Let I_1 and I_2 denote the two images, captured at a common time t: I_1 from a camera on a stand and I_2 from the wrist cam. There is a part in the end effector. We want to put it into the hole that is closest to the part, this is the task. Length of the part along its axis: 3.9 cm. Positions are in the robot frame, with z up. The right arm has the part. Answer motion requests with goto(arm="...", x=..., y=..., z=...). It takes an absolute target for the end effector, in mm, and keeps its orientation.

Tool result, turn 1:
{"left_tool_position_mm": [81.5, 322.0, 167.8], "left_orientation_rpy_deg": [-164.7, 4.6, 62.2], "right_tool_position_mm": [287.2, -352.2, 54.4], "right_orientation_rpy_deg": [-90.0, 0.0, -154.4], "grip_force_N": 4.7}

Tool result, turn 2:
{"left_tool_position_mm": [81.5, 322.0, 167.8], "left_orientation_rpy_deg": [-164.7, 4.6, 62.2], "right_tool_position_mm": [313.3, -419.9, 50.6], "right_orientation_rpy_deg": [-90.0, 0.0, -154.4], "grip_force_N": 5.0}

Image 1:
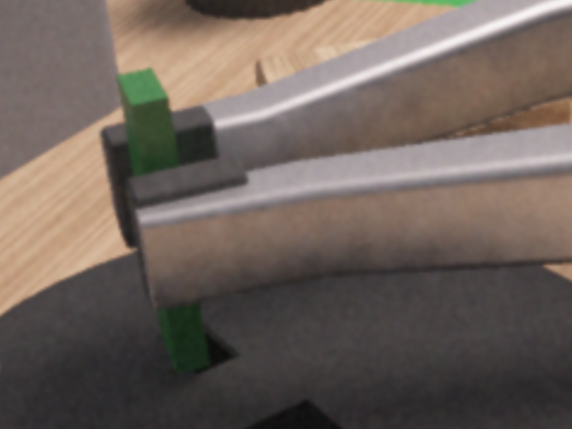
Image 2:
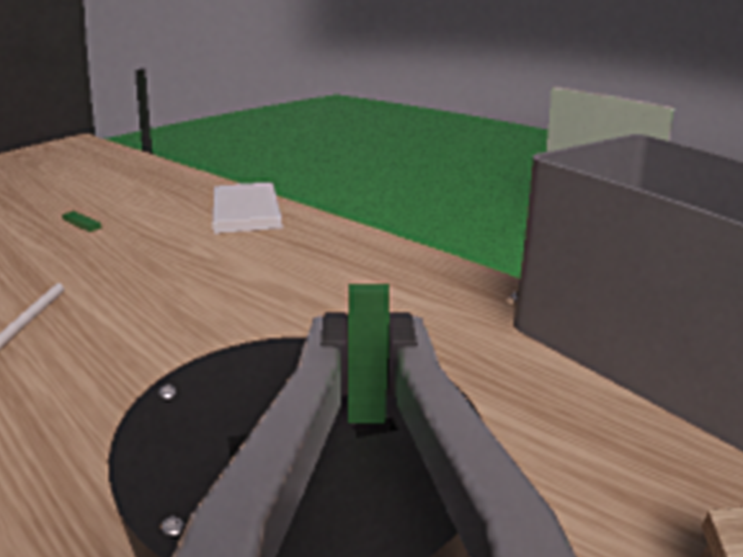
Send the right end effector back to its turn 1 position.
goto(arm="right", x=287.2, y=-352.2, z=54.4)
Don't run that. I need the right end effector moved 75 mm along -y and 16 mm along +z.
goto(arm="right", x=313.3, y=-494.9, z=66.6)
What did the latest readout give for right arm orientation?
[-90.0, 0.0, -154.4]
